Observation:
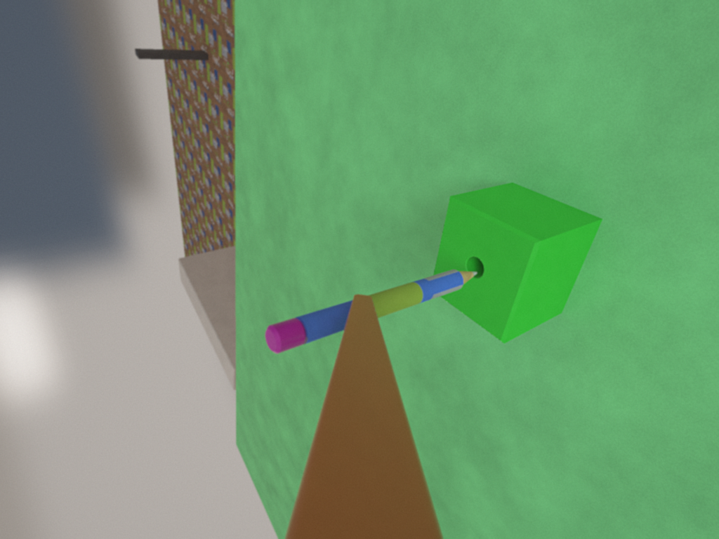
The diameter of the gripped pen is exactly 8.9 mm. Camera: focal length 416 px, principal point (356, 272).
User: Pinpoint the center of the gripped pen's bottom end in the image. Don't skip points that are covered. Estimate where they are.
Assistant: (476, 272)

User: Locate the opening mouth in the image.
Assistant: (474, 267)

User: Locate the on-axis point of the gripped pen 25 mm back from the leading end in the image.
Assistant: (439, 284)

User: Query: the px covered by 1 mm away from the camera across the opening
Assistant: 1.6

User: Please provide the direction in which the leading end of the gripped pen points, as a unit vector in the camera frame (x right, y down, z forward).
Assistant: [0.77, -0.20, 0.61]

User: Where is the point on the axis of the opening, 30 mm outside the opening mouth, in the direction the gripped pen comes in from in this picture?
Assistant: (426, 284)

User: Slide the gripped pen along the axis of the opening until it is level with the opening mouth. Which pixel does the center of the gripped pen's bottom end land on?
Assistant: (481, 271)

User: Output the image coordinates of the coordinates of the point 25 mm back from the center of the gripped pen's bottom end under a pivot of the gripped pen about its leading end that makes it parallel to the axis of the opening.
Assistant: (435, 287)

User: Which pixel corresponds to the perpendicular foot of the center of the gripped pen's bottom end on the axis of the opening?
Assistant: (469, 269)

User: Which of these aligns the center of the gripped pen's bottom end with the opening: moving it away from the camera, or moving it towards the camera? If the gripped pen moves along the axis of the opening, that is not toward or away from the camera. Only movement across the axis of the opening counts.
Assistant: away

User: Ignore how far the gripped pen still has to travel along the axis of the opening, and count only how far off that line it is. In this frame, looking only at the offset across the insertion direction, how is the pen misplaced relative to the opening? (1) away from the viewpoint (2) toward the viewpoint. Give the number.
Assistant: 2

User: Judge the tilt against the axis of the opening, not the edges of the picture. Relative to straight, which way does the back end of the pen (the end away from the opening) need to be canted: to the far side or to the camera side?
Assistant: Far side
